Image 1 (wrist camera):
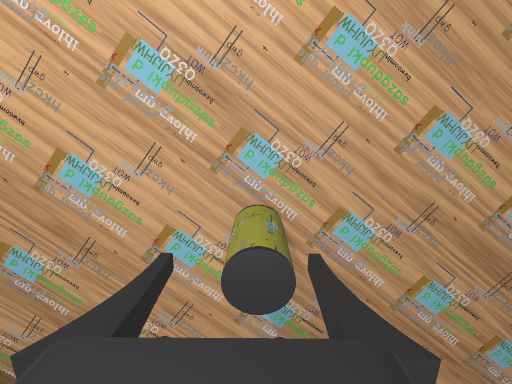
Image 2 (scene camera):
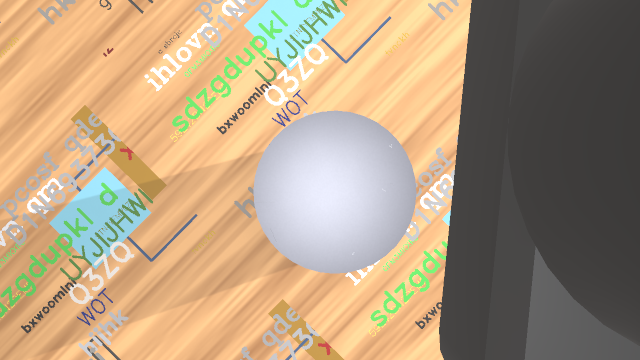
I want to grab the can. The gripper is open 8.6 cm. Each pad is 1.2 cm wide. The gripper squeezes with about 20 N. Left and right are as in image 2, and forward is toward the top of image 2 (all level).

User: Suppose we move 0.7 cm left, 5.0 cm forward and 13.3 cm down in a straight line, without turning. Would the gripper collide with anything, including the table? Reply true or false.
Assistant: true
